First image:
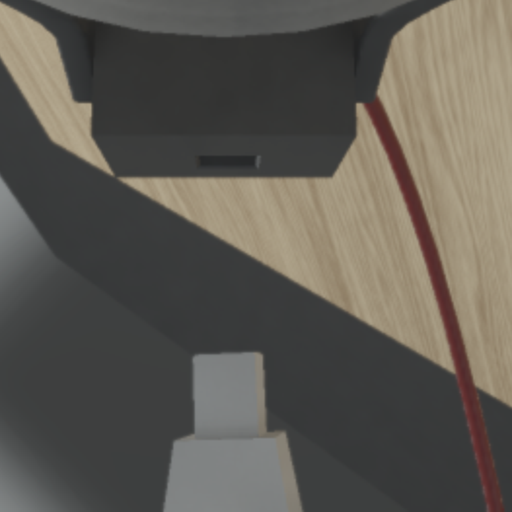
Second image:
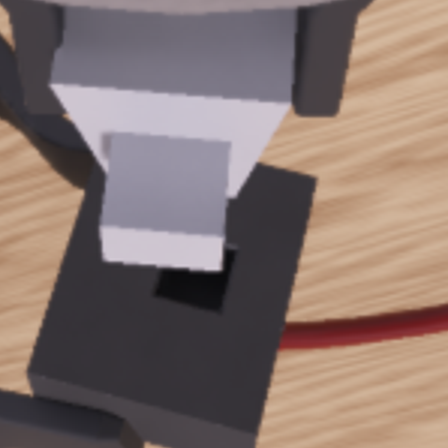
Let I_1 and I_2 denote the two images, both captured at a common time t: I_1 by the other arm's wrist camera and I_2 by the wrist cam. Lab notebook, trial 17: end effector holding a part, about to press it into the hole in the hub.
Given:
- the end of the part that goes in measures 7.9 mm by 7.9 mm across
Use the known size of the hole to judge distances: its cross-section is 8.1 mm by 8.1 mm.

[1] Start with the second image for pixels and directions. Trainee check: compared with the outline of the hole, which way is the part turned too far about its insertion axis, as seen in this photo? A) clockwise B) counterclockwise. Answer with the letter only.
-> B
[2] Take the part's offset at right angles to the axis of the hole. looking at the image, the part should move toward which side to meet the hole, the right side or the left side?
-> the right side
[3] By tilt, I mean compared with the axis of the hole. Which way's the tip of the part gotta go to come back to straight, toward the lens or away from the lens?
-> Away
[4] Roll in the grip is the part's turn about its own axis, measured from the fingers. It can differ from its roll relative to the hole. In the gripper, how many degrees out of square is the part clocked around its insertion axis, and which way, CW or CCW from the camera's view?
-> 5° CW
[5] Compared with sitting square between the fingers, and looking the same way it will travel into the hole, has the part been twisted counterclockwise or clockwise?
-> clockwise
